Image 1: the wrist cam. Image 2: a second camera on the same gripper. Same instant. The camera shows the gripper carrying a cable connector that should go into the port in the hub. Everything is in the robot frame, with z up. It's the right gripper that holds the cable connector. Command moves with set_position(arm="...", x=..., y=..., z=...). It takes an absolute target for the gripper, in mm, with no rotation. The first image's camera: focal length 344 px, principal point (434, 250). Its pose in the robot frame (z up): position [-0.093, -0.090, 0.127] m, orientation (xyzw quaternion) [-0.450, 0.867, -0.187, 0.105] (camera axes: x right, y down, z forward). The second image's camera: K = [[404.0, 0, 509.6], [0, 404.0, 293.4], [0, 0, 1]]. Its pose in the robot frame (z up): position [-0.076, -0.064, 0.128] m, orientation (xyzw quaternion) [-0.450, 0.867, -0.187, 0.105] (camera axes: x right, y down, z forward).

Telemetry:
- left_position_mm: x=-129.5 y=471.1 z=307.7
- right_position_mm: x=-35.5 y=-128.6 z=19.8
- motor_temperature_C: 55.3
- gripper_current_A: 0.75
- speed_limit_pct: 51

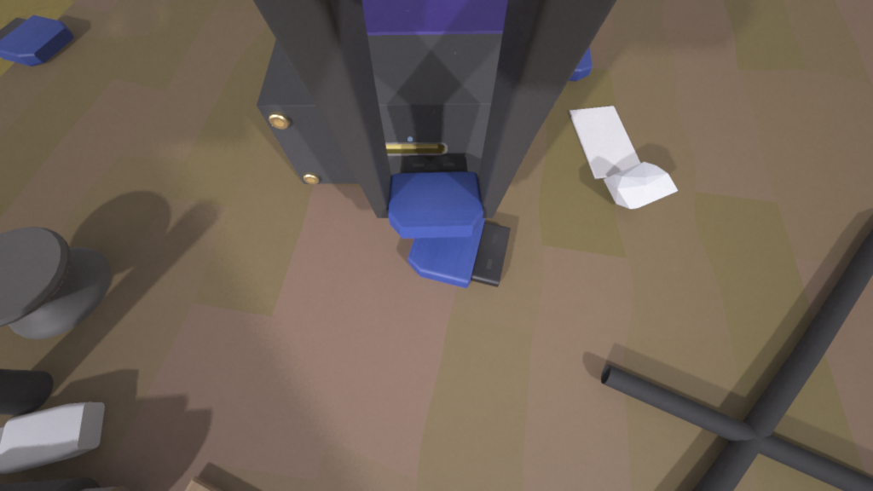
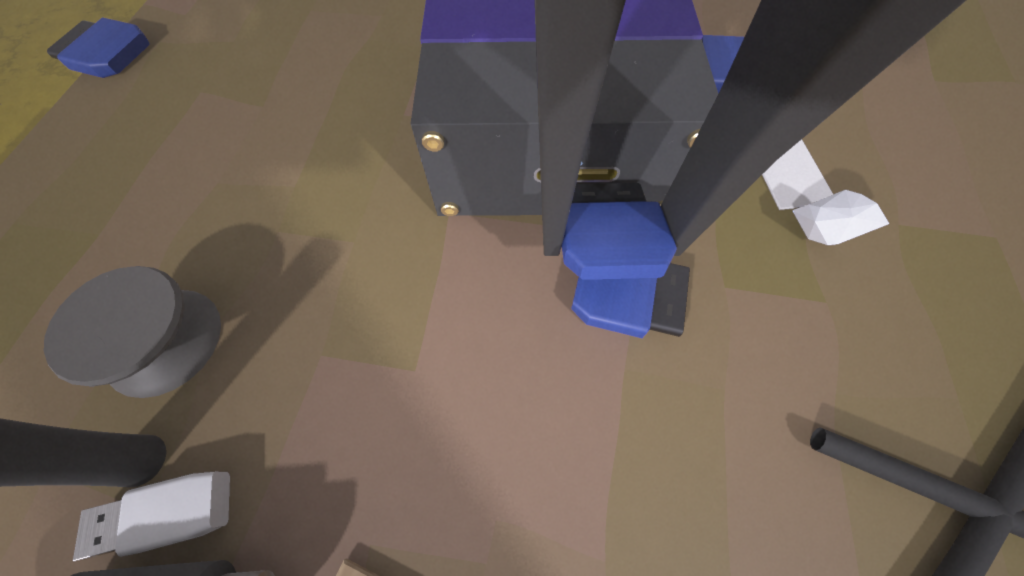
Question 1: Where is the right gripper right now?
x=-35.5 y=-128.6 z=19.8

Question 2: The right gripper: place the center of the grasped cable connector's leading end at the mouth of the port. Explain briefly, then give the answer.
Now at x=-35.5 y=-128.6 z=19.8
Move by x=7.9 y=4.8 z=2.6
x: -35.5 + 7.9 = -27.6
y: -128.6 + 4.8 = -123.8
z: 19.8 + 2.6 = 22.4
Final answer: set_position(arm="right", x=-27.6, y=-123.8, z=22.4)
